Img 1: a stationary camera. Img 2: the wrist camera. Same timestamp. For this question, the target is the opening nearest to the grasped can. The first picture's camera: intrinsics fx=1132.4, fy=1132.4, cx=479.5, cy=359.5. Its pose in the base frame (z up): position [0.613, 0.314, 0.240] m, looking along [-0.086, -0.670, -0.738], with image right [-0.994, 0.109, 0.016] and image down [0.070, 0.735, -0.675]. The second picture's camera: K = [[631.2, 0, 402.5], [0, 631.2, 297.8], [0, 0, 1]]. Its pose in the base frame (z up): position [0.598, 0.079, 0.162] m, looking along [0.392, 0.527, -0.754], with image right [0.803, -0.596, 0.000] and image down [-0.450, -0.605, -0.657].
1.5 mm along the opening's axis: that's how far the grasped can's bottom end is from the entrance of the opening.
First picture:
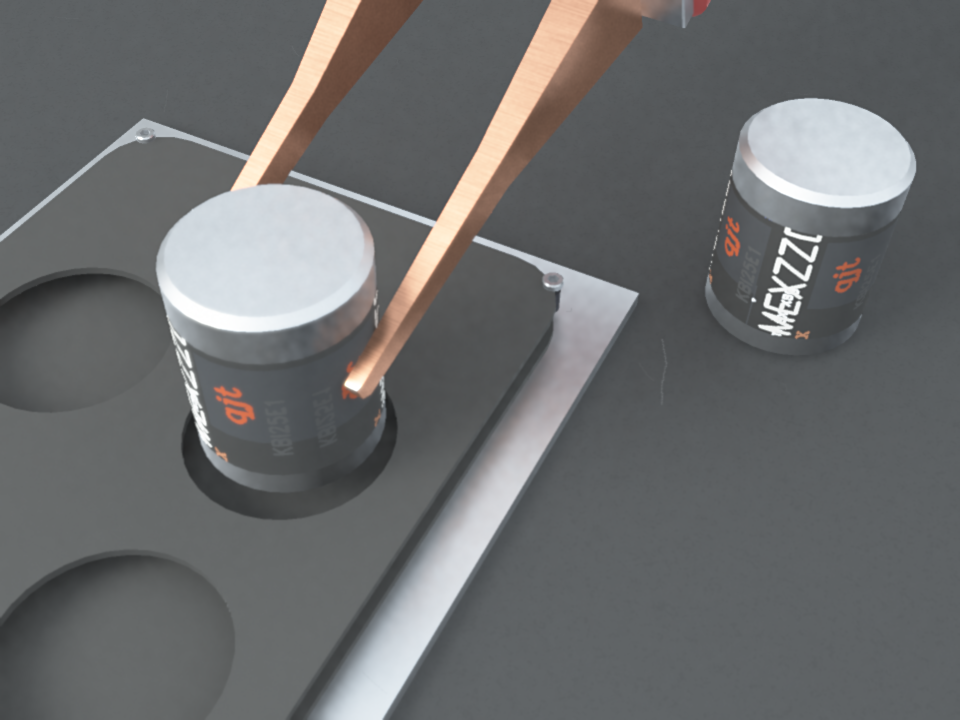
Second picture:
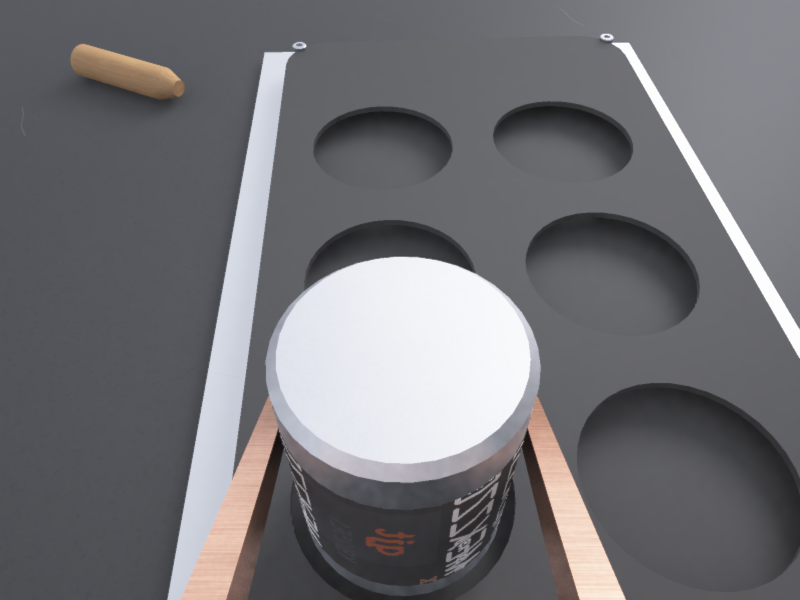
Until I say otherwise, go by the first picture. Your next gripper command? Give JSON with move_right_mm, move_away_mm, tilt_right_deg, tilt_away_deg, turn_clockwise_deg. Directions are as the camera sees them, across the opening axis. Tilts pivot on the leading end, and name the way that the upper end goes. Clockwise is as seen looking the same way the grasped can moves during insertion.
{"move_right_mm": -1.2, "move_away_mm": -1.3, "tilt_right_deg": 0, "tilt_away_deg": 0, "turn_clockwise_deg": 0}
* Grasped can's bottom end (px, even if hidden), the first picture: (293, 422)
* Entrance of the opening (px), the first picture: (290, 430)
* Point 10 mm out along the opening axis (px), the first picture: (285, 405)
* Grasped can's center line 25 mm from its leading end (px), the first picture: (282, 354)
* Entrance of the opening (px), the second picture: (402, 490)
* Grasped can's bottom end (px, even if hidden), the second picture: (402, 495)
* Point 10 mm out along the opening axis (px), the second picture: (402, 471)
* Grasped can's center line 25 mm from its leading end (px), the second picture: (402, 444)
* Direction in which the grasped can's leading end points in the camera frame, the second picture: [0.00, 0.66, 0.75]
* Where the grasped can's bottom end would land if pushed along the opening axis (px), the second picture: (402, 497)
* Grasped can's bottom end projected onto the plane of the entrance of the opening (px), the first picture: (294, 425)
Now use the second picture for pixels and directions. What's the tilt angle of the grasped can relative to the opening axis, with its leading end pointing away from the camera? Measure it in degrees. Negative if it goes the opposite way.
0
